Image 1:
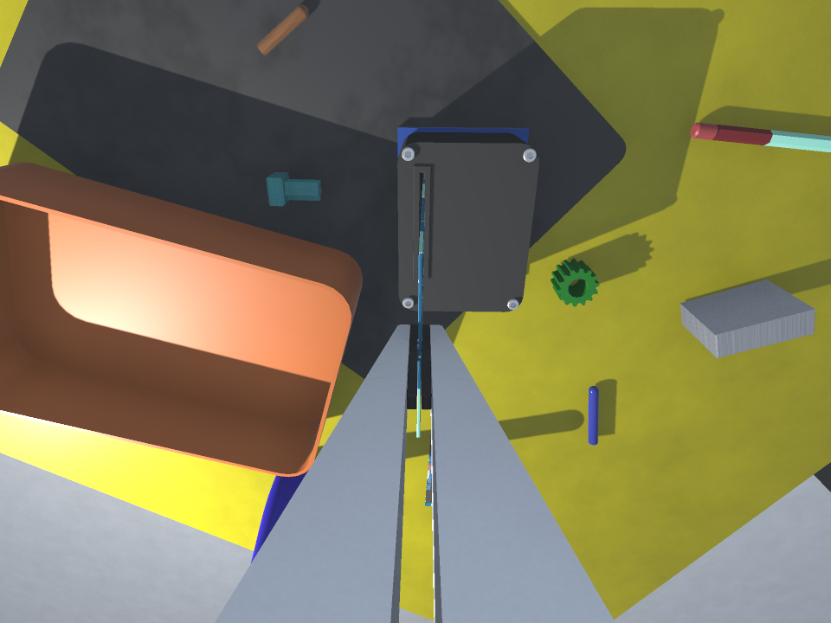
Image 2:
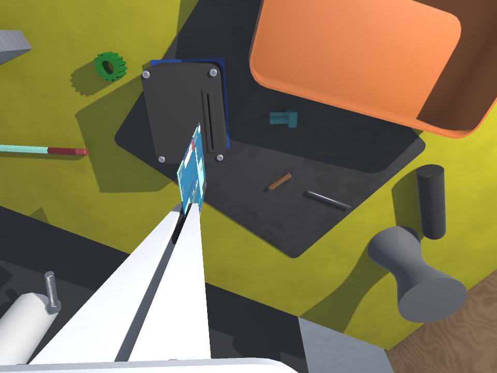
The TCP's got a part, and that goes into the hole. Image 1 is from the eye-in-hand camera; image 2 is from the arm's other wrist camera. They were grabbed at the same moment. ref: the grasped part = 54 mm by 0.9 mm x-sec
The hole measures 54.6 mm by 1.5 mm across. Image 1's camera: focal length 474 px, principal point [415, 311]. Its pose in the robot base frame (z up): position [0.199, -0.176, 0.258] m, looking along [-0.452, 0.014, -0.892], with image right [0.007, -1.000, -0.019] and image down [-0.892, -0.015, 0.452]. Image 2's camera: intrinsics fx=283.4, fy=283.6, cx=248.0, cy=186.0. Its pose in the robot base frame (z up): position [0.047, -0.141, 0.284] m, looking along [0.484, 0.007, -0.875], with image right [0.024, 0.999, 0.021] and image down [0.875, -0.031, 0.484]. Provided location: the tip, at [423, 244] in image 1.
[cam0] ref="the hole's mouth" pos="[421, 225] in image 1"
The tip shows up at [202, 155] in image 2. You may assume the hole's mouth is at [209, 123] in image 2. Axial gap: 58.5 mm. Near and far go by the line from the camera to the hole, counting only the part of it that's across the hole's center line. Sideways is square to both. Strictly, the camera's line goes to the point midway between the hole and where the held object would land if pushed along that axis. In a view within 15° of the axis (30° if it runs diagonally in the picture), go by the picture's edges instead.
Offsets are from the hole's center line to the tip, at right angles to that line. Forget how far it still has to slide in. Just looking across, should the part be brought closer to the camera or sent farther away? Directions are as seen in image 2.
closer
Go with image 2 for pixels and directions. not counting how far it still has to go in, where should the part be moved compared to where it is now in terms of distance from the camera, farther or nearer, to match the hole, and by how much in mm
nearer, 9.0 mm
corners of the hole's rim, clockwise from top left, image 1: [420, 174], [423, 174], [422, 271], [419, 271]
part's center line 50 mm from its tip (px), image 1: [421, 294]
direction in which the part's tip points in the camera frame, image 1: [0.02, -0.45, 0.89]
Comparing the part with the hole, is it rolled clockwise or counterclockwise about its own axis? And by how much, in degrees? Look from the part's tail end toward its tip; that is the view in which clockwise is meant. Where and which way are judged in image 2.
0.0°
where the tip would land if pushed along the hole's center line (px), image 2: [209, 132]
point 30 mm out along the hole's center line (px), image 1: [421, 243]
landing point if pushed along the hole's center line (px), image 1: [423, 208]
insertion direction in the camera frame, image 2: [-0.02, -0.48, 0.88]
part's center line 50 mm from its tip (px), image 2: [194, 185]
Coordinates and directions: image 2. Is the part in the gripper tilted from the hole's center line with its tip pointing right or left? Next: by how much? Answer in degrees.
left, 0.4°
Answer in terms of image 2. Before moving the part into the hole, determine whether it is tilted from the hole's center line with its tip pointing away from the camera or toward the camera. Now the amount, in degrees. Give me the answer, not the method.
toward, 0.2°
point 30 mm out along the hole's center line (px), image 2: [206, 133]
